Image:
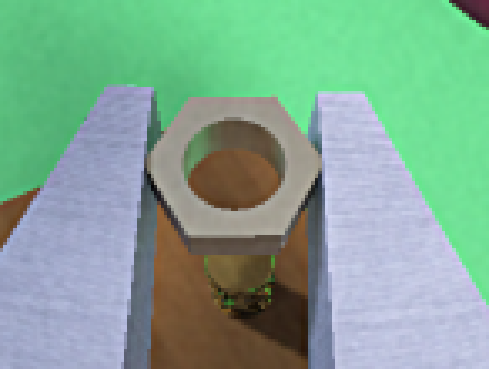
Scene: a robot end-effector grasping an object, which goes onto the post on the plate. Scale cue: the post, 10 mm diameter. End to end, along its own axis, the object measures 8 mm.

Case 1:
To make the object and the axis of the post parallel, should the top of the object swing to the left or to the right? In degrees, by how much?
Left, 2°

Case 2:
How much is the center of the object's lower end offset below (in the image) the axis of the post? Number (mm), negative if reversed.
-3
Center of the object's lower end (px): [233, 189]
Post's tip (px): [239, 262]
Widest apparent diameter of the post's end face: 70 px
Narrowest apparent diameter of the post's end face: 62 px
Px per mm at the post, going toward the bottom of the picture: 6.5
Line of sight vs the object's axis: 19°

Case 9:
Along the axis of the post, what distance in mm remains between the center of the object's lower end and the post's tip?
Can't tell exactly from nearly end-on: about 17 to 30 mm. A side view would help.
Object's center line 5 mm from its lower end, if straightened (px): [232, 175]
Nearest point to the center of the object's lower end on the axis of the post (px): [233, 212]
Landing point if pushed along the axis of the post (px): [239, 244]
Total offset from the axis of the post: 3 mm
